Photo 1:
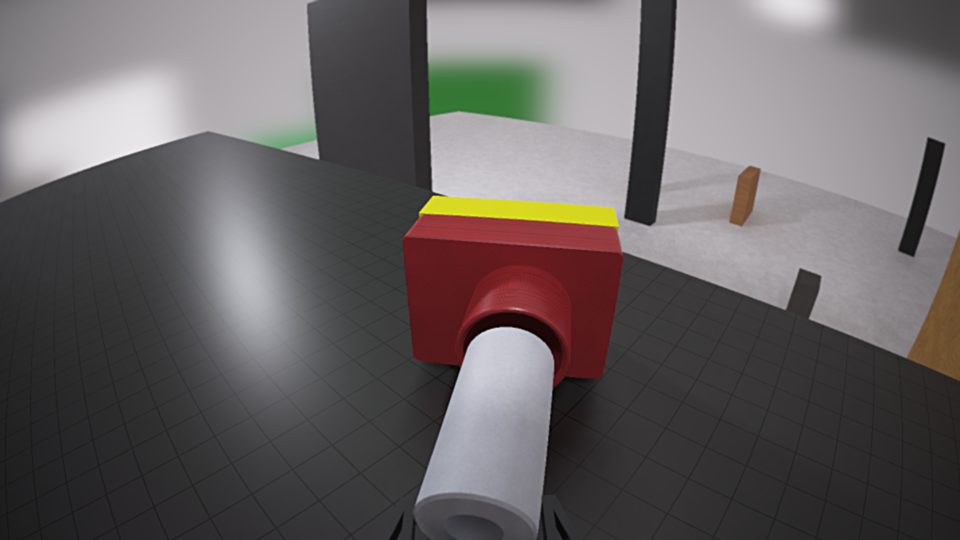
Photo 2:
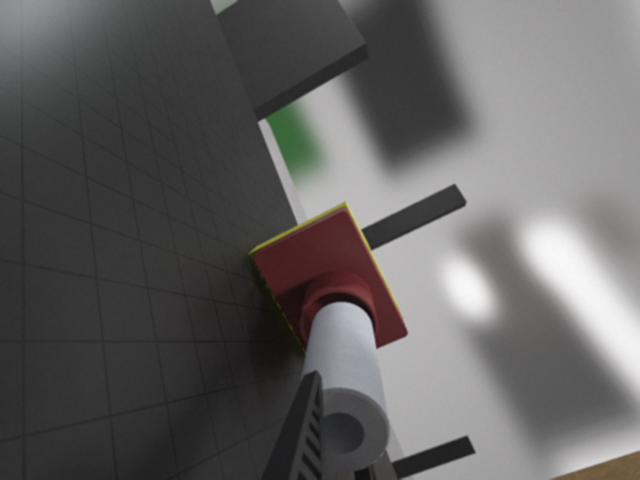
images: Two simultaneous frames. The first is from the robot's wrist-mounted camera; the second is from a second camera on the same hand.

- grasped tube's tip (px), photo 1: [509, 363]
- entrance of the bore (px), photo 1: [511, 357]
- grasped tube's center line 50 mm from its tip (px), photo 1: [484, 483]
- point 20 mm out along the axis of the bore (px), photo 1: [504, 395]
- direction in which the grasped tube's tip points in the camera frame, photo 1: [0.18, -0.46, 0.87]
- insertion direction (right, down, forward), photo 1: [0.18, -0.46, 0.87]
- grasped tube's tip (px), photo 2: [341, 330]
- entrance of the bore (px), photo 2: [337, 326]
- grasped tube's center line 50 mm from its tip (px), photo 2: [340, 400]
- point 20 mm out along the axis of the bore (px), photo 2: [336, 347]
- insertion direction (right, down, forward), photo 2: [0.07, -0.21, 0.97]
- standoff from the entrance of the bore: 0.7 cm
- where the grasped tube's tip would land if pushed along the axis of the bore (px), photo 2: [341, 324]
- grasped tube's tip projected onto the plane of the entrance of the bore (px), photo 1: [511, 351]

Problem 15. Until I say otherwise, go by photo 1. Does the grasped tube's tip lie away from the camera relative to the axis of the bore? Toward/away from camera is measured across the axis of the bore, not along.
no

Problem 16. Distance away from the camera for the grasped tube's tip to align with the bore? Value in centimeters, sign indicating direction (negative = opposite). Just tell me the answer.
0.3

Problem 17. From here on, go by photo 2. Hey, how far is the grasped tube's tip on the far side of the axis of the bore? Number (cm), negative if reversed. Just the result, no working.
-0.1

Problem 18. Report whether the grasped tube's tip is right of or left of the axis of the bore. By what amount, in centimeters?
right, 0.2 cm
